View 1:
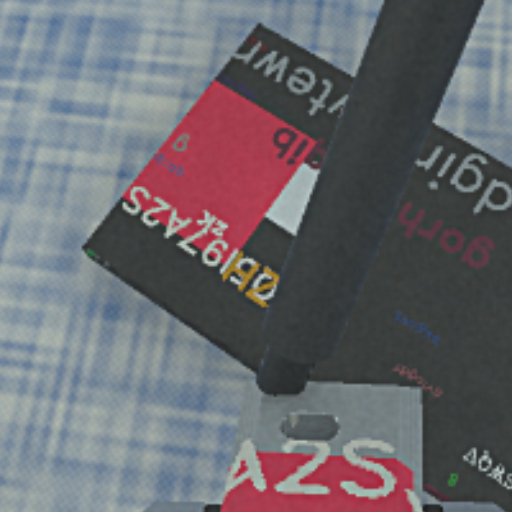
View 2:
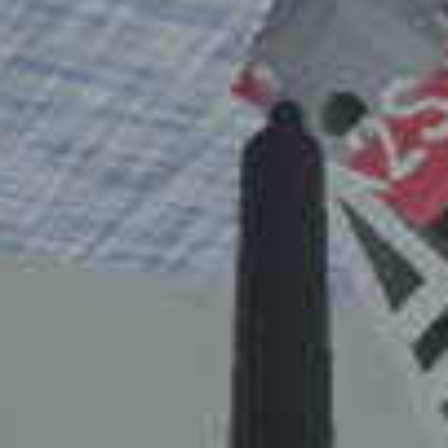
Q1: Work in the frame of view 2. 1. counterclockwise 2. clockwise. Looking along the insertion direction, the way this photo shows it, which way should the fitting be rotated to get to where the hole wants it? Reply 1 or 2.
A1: 2
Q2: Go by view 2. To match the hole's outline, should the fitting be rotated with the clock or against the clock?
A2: with
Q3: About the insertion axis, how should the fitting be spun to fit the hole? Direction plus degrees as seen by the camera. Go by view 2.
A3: CW 20°
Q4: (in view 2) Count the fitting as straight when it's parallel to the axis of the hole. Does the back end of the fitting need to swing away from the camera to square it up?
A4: Yes
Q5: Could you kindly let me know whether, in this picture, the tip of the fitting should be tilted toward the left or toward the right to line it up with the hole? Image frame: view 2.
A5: The tip should be tilted toward the right.
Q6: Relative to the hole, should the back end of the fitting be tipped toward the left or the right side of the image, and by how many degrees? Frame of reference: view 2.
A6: Toward the left side, 10 degrees
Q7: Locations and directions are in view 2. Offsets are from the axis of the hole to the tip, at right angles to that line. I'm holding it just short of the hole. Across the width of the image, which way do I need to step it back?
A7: To the right.
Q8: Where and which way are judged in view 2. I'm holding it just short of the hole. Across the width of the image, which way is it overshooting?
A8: To the left.
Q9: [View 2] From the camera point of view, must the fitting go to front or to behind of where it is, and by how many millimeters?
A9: To front, 2 mm
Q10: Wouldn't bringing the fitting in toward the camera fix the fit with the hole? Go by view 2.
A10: Yes
